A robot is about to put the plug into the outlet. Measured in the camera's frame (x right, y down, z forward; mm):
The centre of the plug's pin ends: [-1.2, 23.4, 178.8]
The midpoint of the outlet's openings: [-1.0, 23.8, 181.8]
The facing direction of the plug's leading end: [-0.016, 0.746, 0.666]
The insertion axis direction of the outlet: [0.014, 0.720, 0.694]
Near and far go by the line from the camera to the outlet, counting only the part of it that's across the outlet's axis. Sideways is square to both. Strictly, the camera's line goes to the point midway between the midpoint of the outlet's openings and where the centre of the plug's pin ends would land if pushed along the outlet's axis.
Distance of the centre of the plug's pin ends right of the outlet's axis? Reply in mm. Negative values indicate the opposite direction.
0
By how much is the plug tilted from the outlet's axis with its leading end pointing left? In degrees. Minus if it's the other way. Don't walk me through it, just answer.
2
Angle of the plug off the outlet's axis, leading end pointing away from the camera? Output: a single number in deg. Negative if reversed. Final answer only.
-2
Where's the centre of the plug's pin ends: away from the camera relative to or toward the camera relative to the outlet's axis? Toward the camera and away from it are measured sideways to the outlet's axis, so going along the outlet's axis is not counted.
toward
